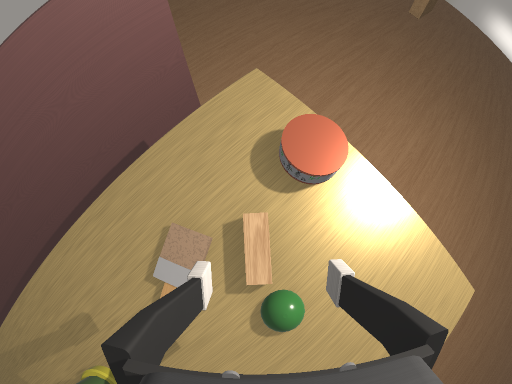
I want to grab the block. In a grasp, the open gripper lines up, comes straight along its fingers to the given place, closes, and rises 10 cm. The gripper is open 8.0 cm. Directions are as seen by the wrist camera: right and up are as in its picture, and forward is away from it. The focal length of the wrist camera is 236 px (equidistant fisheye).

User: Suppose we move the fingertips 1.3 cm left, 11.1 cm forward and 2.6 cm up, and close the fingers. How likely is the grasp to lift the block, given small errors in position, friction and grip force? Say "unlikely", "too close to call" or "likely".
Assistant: likely
